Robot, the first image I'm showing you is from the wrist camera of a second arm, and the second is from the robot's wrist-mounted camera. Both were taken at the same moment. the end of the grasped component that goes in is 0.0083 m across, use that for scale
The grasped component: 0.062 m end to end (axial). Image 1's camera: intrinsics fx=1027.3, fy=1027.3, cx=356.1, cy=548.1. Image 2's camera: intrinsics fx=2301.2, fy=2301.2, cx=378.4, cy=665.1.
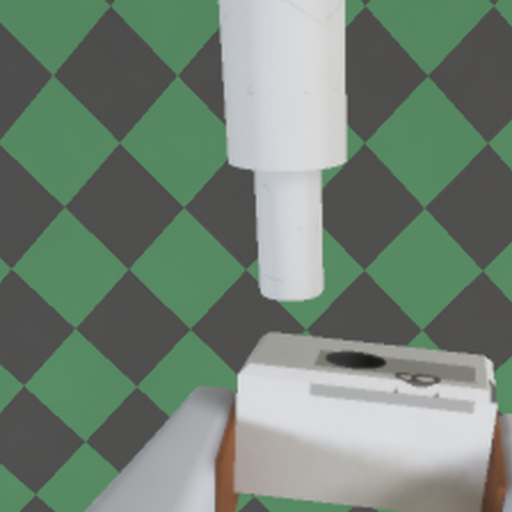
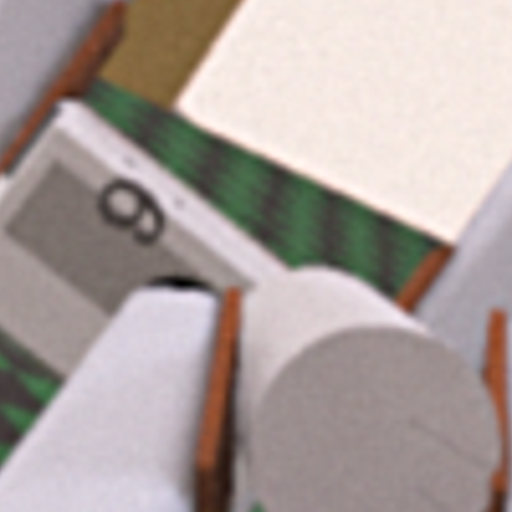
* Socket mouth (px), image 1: [355, 360]
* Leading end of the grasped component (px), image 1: [291, 292]
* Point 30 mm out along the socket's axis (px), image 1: [376, 131]
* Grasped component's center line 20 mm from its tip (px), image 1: [286, 129]
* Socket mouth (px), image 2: [177, 324]
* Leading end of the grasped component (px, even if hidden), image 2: [296, 343]
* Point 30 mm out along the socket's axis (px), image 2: [142, 361]
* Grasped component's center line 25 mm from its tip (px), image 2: [321, 377]
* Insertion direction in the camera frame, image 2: [0.00, -0.23, 0.97]
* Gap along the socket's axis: 10.0 mm
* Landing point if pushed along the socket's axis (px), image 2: [300, 332]
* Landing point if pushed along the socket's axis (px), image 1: [287, 365]

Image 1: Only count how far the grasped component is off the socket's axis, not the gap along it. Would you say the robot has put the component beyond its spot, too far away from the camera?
No

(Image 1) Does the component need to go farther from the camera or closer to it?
Farther from the camera, by 5.4 mm.

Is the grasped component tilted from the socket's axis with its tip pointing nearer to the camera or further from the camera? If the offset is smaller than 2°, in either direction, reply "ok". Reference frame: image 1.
Further

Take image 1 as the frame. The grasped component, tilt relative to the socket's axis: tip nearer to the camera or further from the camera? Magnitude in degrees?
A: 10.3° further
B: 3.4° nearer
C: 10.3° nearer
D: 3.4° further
D

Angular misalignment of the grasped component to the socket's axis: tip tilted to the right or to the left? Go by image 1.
Right

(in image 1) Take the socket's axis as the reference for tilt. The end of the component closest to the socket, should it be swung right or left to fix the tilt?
It should be swung left.
